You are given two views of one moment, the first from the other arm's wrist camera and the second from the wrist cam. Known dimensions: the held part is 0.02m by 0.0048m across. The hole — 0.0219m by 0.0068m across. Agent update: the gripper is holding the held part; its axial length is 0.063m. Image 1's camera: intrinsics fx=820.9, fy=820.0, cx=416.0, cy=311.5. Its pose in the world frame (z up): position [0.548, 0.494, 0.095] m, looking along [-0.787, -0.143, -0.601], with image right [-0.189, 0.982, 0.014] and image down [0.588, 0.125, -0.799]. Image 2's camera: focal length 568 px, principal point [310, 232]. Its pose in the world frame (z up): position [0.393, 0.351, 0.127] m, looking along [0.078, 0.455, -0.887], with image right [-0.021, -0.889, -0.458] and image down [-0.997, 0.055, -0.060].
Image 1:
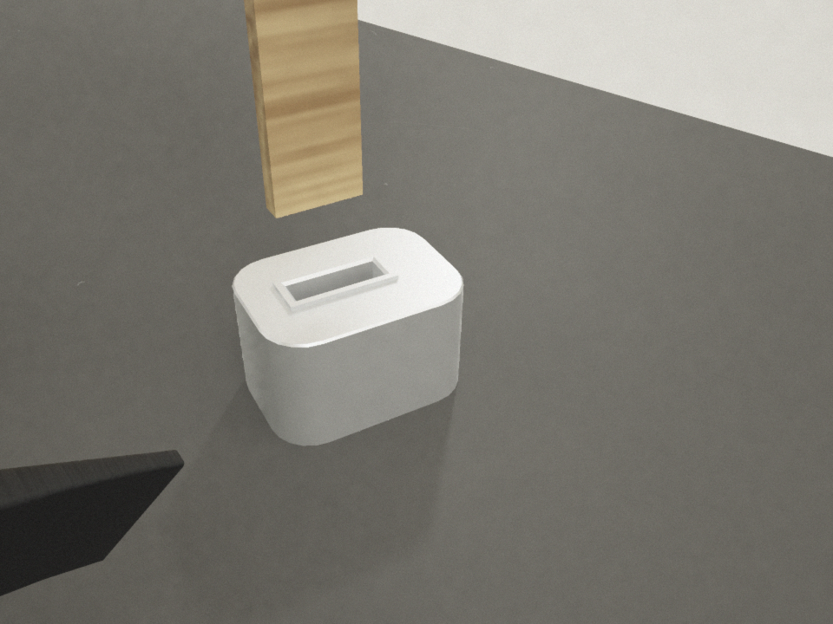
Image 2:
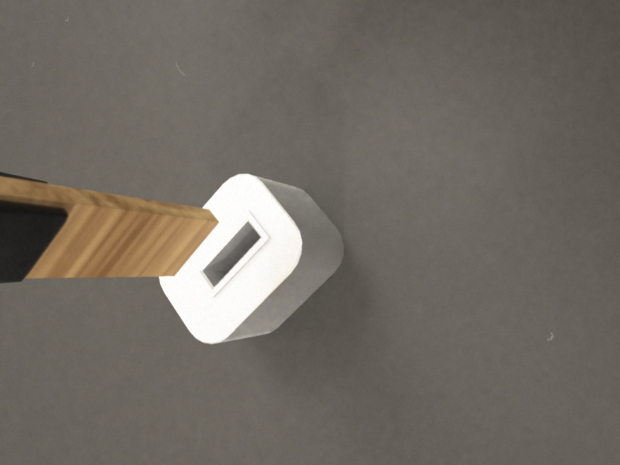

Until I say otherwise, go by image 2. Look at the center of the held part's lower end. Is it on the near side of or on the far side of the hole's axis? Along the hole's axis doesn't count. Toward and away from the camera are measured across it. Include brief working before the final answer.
Image 2: tip at [192, 243], hole at [229, 254]
Image 1: tip at [315, 201], hole at [335, 278]
Let g be the gap along the axis, d the offset away from image 2's camera, and s the offset downward in image 2
s ≈ -2.5 mm
In image 2 it looks 9.7 mm out along the axis: 0.58 g + 0.82 d + 0.01 s = 9.7
In image 1 it looks 16.2 mm out along the axis: 0.82 g - 0.21 d + 0.52 s = 16.2
Solving: g = 20.6 mm, d = -2.7 mm
Answer: near side

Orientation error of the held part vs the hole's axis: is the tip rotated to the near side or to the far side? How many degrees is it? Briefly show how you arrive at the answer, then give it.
If it were straight, the held part would be seen about 39° from end-on
It's seen about 39° from end-on
Its back end leans 39 - 39 = 0°
Answer: 0°

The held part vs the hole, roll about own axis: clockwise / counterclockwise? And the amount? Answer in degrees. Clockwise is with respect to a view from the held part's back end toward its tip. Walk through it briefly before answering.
Across its tip, its midline runs from [170, 269] to [214, 215]
Matched to the hole, that would run from [169, 268] to [215, 216]
So it's rolled about 2° counterclockwise
Answer: counterclockwise, 2°

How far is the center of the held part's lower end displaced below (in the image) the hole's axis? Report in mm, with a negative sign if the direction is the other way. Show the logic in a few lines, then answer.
Tip at [192, 243], hole at [229, 254]
Gap along the axis ≈ 20.6 mm
Pushed straight in, it lands at [237, 246]
Its miss has a component of 8.5 px toward the top of the picture
Scale that way ≈ 3.41 px/mm
Offset = 8.5 / 3.41 = 2.5 mm
Answer: -2.5
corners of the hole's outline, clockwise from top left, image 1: [284, 283], [372, 258], [385, 272], [296, 299]
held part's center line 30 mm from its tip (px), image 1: [305, 61]
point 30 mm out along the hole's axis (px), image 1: [329, 157]
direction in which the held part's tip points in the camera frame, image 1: [-0.01, 0.80, 0.60]
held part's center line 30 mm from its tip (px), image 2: [101, 237]
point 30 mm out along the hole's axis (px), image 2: [158, 251]
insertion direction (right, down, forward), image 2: [0.46, 0.06, 0.89]
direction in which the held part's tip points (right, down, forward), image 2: [0.46, 0.06, 0.89]
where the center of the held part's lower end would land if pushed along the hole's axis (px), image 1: [320, 282]
